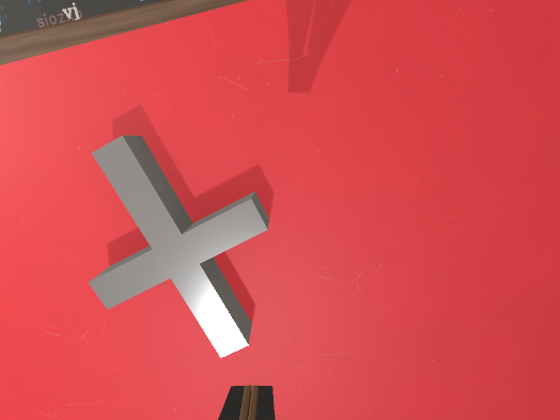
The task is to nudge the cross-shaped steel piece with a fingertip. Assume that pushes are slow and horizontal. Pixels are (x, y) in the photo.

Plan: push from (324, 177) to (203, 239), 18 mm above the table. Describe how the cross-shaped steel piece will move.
It slides along with almost no turn.
